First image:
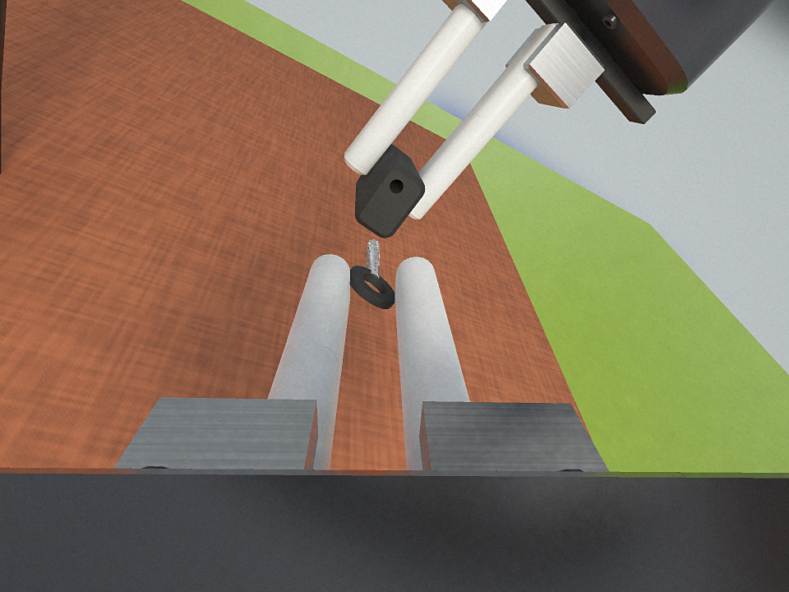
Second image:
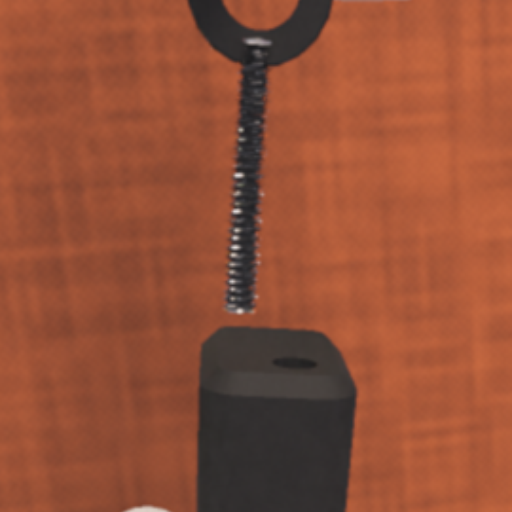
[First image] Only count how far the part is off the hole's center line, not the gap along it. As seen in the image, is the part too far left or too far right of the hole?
Too far left
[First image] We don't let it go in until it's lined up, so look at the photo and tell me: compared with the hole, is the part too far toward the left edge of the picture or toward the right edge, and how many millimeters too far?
Toward the left edge, 10.4 mm
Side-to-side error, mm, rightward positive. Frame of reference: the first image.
-10.4 mm
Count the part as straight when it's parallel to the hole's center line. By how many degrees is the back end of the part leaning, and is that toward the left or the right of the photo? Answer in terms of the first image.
2°, toward the left.
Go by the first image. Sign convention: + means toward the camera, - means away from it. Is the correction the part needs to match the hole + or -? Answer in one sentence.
The correction is +.
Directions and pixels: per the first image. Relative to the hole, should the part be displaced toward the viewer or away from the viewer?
Toward the viewer
